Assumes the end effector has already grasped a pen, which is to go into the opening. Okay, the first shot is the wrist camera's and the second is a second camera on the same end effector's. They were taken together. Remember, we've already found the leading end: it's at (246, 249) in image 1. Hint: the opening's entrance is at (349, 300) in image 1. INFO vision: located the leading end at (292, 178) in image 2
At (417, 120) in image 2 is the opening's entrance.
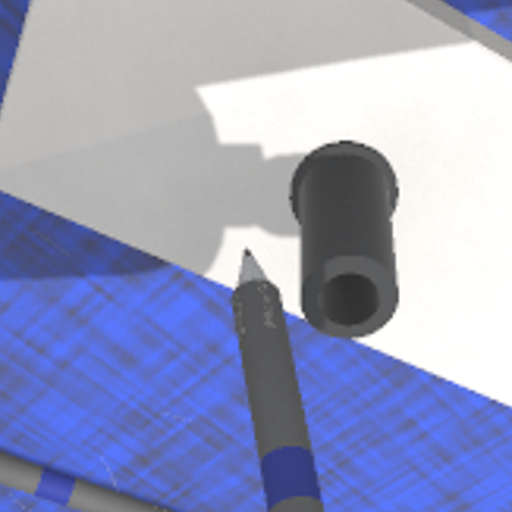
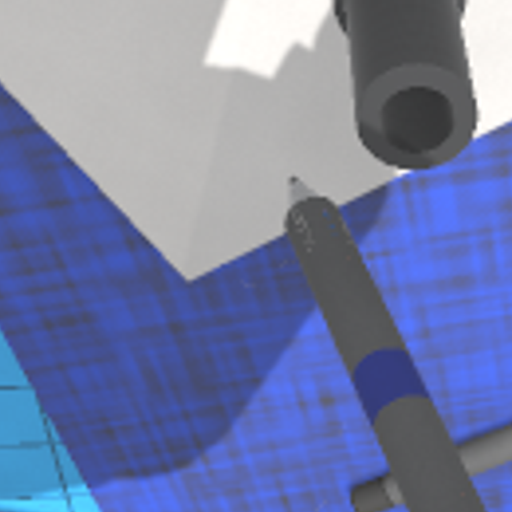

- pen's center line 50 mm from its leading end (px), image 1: (290, 480)
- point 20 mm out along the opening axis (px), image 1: (352, 369)
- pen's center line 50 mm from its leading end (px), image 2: (390, 390)
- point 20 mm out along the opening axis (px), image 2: (428, 202)
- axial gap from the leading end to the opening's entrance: 0.3 mm
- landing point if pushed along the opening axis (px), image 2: (292, 177)
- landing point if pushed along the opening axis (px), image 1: (246, 249)

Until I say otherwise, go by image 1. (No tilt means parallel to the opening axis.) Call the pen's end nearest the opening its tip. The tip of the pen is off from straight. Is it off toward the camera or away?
toward

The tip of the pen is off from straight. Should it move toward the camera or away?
away

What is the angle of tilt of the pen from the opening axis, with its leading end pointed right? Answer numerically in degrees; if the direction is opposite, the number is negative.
-9.0

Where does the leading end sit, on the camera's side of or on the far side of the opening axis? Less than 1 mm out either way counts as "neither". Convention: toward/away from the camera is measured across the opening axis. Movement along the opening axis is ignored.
camera's side

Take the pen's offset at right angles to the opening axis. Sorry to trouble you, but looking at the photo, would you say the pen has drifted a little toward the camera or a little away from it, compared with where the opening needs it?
toward

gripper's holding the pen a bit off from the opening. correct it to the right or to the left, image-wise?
to the right

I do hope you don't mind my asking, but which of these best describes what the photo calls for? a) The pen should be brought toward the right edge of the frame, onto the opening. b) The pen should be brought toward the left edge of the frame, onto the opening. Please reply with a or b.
a
